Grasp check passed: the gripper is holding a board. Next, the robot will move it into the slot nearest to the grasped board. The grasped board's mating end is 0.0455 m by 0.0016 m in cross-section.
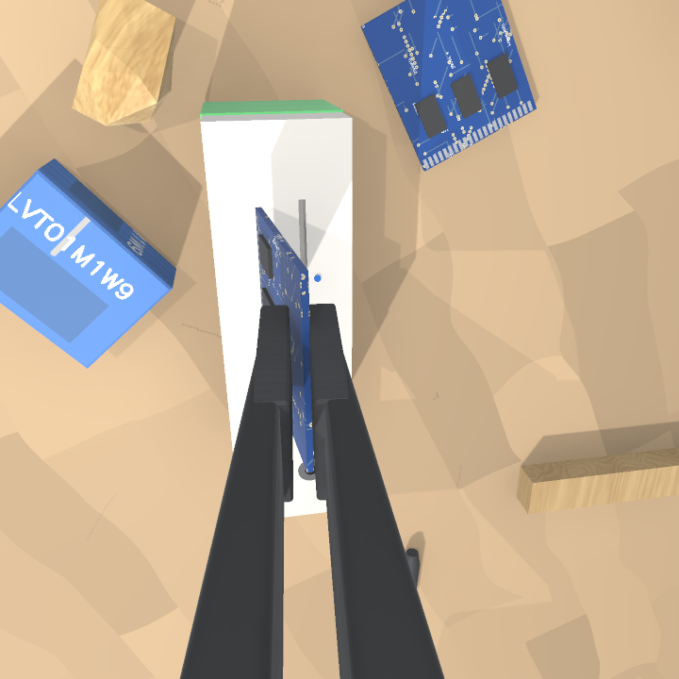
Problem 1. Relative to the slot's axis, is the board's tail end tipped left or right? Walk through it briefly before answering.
Leading end at (263, 289)
50 mm back along its center line: (304, 373)
If it were straight, that would be at (278, 376)
The difference has a component of 26.0 px right
At about 4.95 px/mm, that's 26.0 / 4.95 = 5.3 mm
Its tail end leans asin(5.3 / 50) = 6° that way, so its leading end points left
=> right

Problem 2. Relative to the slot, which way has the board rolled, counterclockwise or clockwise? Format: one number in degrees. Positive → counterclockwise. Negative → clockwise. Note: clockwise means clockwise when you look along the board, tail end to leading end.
0

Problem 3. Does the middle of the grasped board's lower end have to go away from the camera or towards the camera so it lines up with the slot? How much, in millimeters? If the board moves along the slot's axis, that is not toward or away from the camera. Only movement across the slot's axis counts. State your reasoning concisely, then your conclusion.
Leading end at (263, 289), slot at (304, 279)
Gap along the axis ≈ 7.9 mm
Pushed straight in, it lands at (261, 280)
Its miss has a component of 9.8 px towards the camera
Scale that way ≈ 3.3 px/mm
Offset = 9.8 / 3.3 = 3.0 mm
=> away, 3.0 mm
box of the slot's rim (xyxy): [298, 199, 310, 350]
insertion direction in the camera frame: [-0.17, -0.42, 0.89]
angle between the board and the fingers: 12°
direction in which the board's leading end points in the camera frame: [-0.27, -0.41, 0.87]
